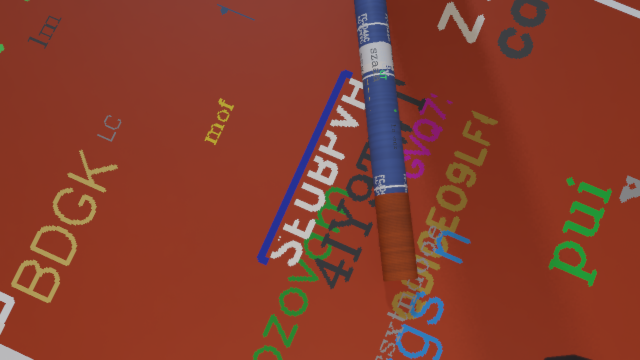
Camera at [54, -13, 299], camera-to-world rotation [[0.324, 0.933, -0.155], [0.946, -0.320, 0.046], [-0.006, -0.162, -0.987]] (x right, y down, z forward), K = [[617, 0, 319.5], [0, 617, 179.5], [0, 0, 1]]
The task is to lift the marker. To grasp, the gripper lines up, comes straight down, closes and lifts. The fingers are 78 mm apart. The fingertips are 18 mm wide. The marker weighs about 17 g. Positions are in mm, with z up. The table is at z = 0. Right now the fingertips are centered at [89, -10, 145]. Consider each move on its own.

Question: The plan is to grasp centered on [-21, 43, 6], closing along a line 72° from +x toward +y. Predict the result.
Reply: It's held firmly, and lifts cleanly.

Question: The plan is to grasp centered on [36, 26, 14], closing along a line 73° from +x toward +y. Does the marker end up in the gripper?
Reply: No.

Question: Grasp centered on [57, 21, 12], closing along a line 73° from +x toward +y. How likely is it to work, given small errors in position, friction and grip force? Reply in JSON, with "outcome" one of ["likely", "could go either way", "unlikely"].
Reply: {"outcome": "could go either way"}

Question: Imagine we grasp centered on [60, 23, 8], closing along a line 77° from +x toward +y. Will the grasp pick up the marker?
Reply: Yes

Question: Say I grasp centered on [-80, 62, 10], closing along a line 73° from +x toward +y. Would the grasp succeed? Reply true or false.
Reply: false

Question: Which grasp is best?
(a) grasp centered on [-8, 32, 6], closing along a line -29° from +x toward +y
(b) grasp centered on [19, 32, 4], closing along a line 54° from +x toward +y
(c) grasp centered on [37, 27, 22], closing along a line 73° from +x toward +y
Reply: (b)

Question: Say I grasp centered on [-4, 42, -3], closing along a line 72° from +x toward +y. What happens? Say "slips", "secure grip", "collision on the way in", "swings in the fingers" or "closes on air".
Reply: collision on the way in
